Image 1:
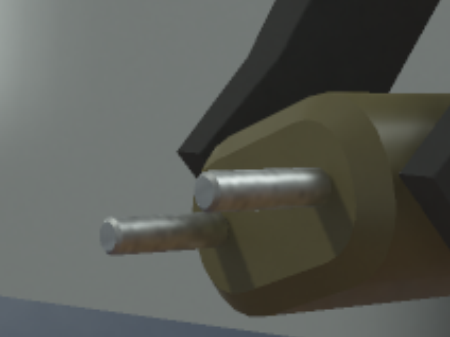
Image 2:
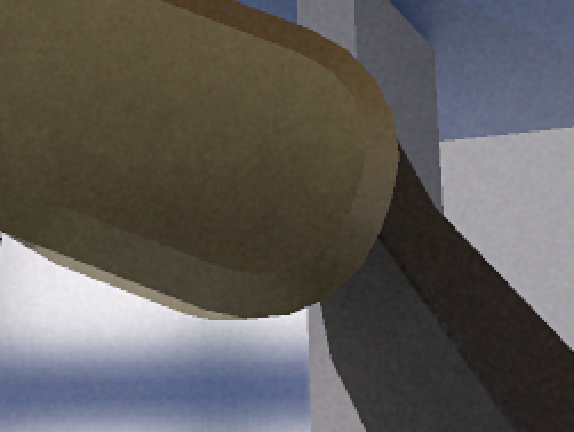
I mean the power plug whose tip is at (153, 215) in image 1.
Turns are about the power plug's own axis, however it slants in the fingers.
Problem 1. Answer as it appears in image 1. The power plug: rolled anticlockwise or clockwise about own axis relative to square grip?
Anticlockwise

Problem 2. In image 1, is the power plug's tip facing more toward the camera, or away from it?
Toward
